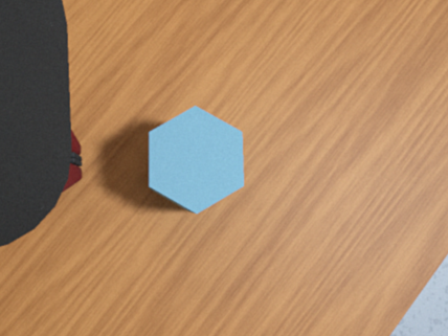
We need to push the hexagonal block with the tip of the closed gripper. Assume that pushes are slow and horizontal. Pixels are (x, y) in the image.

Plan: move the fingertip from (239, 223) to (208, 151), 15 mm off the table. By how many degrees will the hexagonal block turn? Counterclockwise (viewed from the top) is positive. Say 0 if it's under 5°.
55
